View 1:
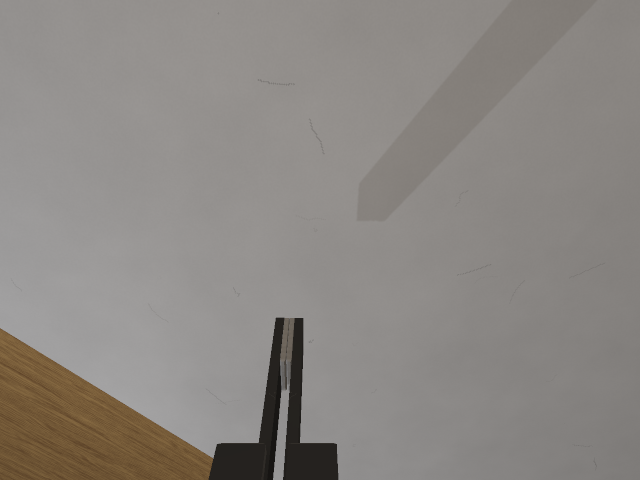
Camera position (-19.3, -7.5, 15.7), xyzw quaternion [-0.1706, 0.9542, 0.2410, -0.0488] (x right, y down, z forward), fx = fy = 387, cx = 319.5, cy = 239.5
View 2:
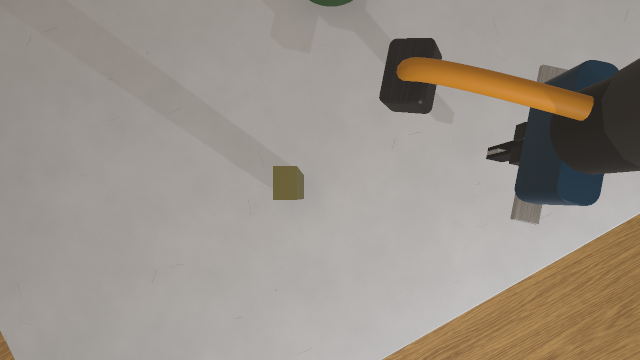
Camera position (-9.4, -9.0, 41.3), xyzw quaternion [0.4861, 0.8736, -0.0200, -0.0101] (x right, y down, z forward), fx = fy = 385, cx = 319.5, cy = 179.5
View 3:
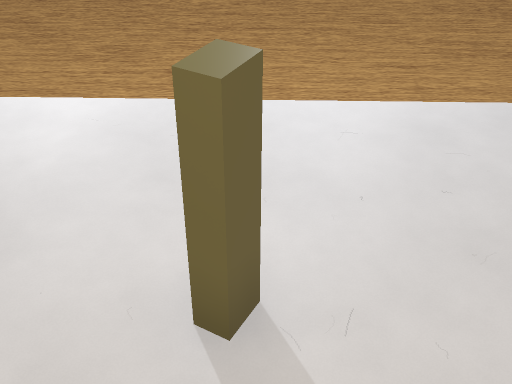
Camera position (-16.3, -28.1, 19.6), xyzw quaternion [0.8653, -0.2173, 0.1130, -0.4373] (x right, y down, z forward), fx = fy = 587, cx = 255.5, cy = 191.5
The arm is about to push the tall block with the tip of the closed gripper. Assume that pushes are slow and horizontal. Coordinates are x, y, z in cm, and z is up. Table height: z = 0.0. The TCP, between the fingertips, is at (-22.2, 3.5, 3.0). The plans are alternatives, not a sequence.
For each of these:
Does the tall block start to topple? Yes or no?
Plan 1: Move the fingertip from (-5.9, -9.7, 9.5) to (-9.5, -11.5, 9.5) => Yes
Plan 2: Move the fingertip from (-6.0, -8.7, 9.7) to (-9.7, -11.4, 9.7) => Yes
